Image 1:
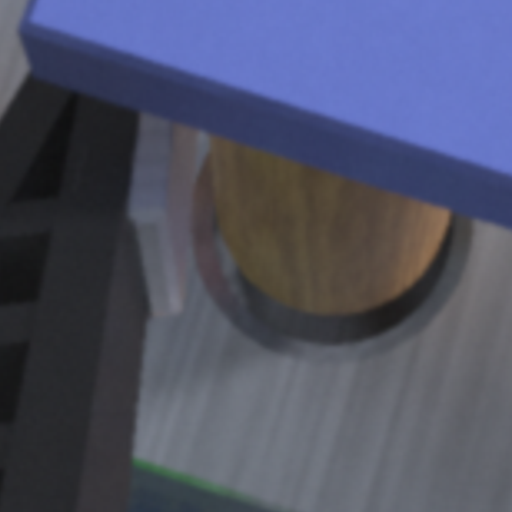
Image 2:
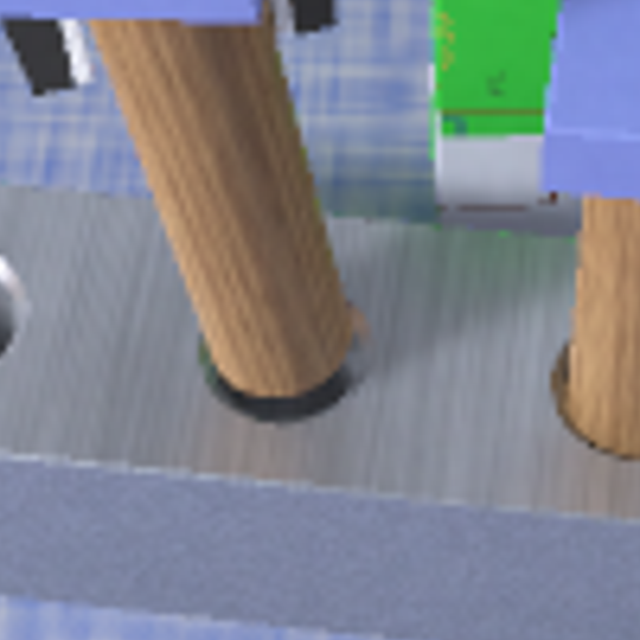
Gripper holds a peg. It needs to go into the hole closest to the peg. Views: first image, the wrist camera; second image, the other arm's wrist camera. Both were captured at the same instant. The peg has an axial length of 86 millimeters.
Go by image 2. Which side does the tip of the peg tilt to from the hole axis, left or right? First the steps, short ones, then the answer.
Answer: Tip at (281, 336)
50 mm back along its center line: (200, 82)
If it were straight, that would be at (251, 71)
The difference has a component of 51.2 px left
At about 9.5 px/mm, that's 51.2 / 9.5 = 5.4 mm
Its back end leans asin(5.4 / 50) = 6° that way, so its tip points right
So: Right
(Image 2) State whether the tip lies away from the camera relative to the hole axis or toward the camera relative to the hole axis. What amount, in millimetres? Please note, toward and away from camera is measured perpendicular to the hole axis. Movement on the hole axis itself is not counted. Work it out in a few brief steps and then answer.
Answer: Tip at (281, 336), hole at (286, 349)
Gap along the axis ≈ 4.6 mm
Pushed straight in, it lands at (283, 356)
Its miss has a component of 5.9 px toward the camera
Scale that way ≈ 6.61 px/mm
Offset = 5.9 / 6.61 = 0.9 mm
So: Toward, 0.9 mm
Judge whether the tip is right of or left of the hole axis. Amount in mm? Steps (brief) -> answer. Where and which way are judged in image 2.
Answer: Tip at (281, 336), hole at (286, 349)
Gap along the axis ≈ 4.6 mm
Pushed straight in, it lands at (283, 356)
Its miss has a component of 3.5 px left
Scale that way ≈ 7.92 px/mm
Offset = 3.5 / 7.92 = 0.4 mm
So: Left, 0.4 mm
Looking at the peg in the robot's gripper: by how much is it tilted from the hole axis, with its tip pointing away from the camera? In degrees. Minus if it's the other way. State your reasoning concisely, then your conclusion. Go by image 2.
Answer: If it were straight, the peg would be seen about 34° from end-on
It's seen about 34° from end-on
Its back end leans 34 - 34 = 0°
So: 0
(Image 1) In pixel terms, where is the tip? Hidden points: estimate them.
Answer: (331, 195)
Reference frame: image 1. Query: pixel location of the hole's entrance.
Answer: (330, 217)
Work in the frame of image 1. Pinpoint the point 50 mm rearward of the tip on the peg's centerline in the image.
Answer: (348, 36)
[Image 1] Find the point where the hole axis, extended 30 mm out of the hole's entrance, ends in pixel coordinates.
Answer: (291, 139)
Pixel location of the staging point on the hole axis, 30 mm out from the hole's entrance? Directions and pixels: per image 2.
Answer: (270, 205)
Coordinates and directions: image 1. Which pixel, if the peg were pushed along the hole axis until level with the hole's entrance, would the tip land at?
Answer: (337, 206)
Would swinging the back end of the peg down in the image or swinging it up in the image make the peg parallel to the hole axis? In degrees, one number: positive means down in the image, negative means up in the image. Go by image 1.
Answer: 0
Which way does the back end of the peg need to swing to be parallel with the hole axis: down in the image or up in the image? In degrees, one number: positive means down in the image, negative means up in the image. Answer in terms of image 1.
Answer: 0
